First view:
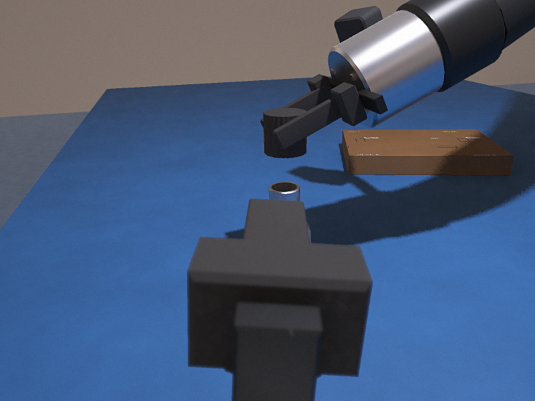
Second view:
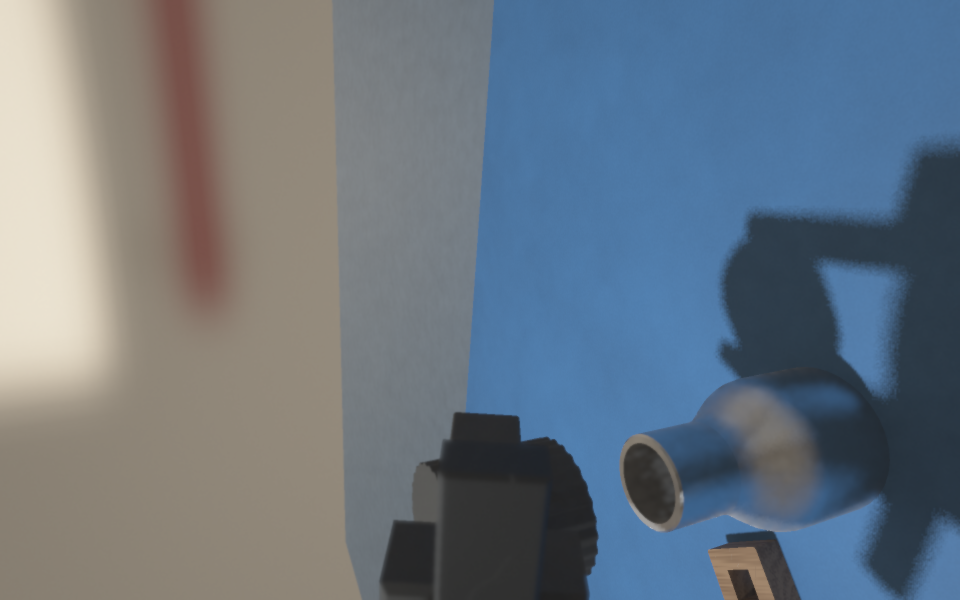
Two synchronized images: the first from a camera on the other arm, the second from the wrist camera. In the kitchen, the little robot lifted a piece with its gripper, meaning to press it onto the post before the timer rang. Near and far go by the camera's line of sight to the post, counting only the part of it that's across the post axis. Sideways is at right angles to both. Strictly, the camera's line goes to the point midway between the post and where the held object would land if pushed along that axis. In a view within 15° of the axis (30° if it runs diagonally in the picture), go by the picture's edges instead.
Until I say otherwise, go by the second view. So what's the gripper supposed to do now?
Move the piece 2.3 mm away from the viewer. Then push it straight on.
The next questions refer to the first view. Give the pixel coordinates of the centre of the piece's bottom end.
(285, 152)
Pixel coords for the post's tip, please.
(284, 186)
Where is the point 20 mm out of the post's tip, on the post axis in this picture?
(284, 160)
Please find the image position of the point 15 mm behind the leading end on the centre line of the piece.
(285, 131)
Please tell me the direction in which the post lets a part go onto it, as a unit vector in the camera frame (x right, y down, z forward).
[0.03, 0.93, 0.37]
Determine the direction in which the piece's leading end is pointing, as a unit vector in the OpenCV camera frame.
[0.03, 0.93, 0.37]
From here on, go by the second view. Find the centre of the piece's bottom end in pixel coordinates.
(558, 506)
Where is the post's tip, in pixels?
(647, 482)
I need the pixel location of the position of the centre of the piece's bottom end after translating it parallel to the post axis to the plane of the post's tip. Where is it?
(653, 481)
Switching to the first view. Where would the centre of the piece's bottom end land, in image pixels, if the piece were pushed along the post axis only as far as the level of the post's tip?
(285, 185)
